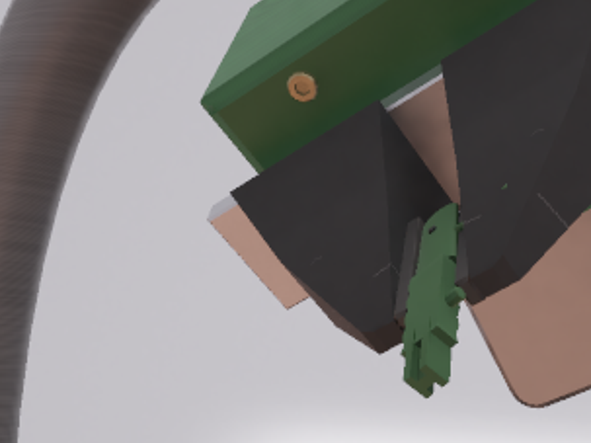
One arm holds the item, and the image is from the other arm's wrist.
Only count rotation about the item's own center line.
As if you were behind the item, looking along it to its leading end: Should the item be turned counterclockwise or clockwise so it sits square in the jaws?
counterclockwise
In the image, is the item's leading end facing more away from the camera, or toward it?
toward
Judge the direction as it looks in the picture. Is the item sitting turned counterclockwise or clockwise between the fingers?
counterclockwise
